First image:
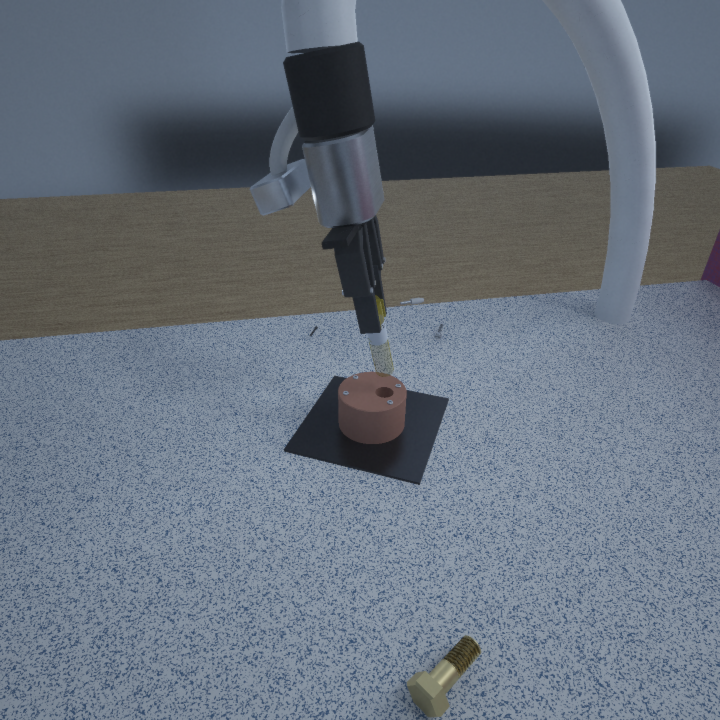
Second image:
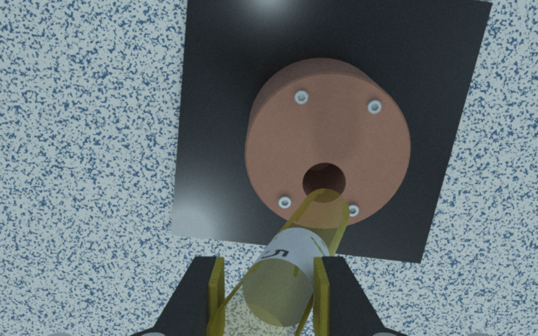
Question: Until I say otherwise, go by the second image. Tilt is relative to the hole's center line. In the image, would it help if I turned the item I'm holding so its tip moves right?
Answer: No
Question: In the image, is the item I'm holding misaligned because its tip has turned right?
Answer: Yes
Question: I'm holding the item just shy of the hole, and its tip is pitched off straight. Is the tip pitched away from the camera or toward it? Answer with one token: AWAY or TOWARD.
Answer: AWAY
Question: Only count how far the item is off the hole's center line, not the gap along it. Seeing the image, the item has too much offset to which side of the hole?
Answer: The left
